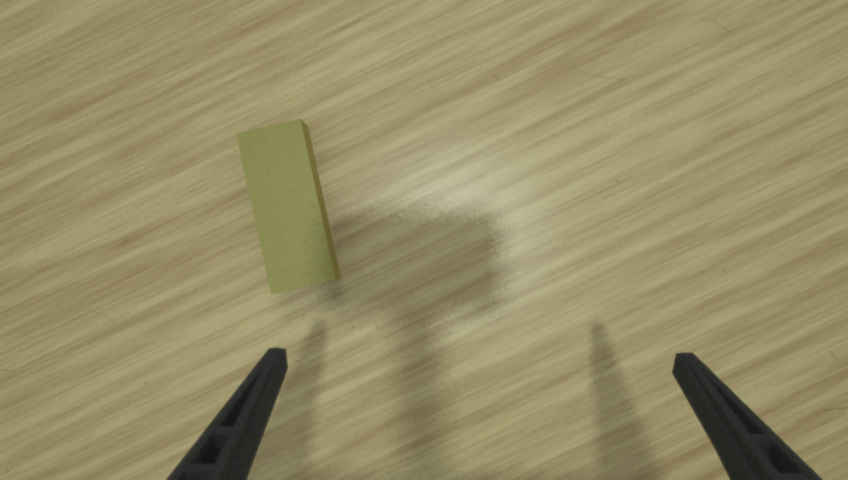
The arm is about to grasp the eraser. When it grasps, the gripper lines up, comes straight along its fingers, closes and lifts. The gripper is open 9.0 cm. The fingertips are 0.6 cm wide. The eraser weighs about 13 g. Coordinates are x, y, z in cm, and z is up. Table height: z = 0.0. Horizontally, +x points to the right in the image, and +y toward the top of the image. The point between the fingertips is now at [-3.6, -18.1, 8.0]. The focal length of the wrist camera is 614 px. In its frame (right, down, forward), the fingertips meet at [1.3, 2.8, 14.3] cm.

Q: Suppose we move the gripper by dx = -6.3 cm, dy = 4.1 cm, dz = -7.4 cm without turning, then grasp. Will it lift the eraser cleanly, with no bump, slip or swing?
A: Yes.

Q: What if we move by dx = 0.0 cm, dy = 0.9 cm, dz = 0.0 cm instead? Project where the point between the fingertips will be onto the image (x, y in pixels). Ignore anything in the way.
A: [479, 323]

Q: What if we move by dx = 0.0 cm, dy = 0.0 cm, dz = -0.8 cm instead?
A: [477, 354]

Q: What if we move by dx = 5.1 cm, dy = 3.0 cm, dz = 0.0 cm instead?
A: [698, 233]

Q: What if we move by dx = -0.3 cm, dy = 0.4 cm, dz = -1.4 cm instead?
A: [465, 334]

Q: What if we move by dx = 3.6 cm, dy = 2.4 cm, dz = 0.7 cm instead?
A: [645, 256]

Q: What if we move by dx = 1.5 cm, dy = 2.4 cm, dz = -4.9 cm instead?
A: [515, 253]

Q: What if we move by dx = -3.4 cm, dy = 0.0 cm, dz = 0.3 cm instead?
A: [333, 362]

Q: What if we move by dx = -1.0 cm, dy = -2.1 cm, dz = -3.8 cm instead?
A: [435, 406]
